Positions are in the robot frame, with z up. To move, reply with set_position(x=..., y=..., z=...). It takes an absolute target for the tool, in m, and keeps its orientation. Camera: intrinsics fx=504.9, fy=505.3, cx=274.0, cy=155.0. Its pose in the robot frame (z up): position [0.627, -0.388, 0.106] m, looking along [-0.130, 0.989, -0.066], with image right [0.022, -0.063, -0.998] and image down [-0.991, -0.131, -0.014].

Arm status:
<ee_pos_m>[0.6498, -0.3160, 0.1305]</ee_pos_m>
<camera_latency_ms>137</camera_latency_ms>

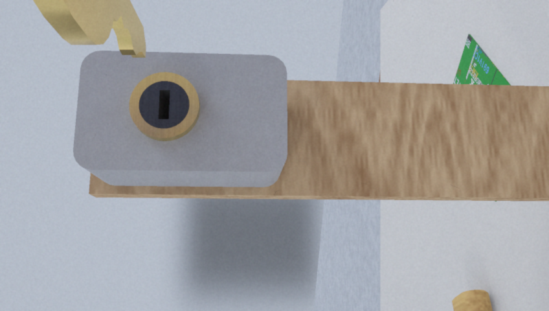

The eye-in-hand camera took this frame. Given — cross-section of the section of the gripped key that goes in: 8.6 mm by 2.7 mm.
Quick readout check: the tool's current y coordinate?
-0.3160

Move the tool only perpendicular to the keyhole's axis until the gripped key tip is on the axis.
set_position(x=0.6515, y=-0.3154, z=0.1311)
